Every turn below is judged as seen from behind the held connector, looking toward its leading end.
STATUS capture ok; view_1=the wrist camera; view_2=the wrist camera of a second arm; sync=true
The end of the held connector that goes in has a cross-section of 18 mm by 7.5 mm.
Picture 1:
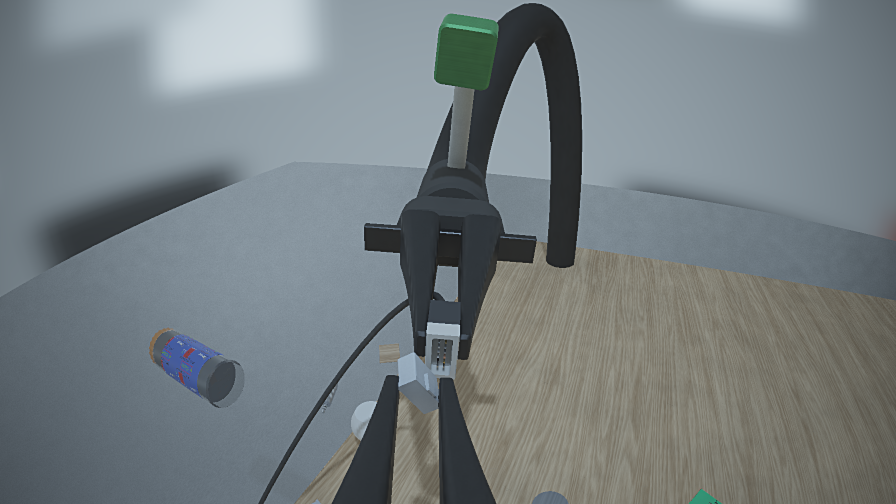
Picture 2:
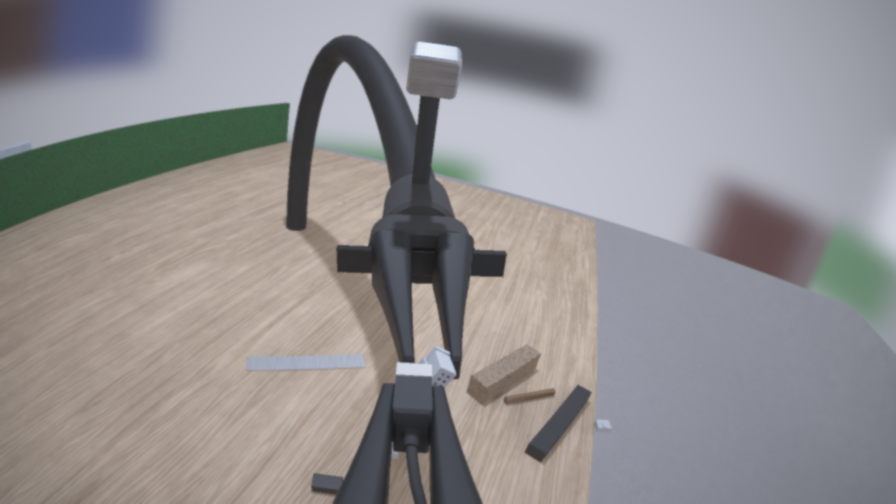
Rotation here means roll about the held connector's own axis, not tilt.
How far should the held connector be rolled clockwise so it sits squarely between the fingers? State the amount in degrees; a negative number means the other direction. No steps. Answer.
32
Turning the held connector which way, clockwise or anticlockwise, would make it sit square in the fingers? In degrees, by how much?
32° clockwise
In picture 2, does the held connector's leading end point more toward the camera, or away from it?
Toward
